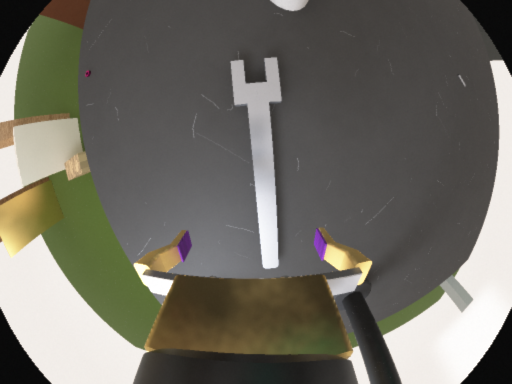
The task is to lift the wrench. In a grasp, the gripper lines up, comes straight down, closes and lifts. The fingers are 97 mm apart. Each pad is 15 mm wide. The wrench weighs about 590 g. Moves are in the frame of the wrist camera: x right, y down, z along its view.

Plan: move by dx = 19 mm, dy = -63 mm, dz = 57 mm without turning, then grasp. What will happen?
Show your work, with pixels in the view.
Open fingertips: [226, 167] and [314, 165]
Their height above the table: 5 mm
Way in: clear.
The fingers overlap it by 7 mm from their tips.
Width at the pads: 21 mm
Once gripped, the pads press on it head-on.
Weight: about 590 g
Center of mass: [263, 166], 1 mm horizontally from the middle of where it's gripped
The pads can hold that.
Answer: It's held firmly, and lifts cleanly.

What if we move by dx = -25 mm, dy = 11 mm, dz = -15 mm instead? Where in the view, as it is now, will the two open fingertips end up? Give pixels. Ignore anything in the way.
[155, 254] and [285, 258]

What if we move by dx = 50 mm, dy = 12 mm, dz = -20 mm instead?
[253, 265] and [378, 250]
